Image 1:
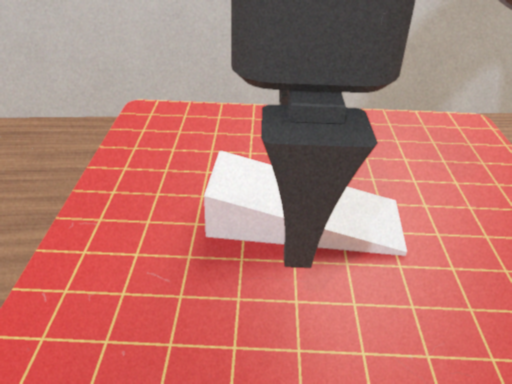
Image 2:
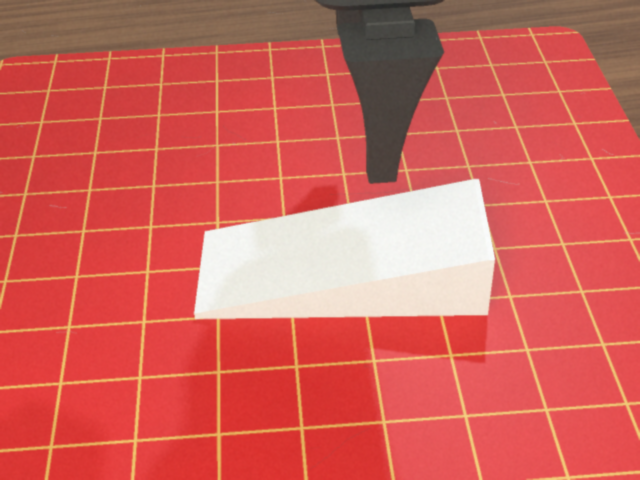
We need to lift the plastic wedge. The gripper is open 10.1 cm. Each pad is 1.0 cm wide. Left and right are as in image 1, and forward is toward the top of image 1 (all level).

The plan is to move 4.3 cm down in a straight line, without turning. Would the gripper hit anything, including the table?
Yes
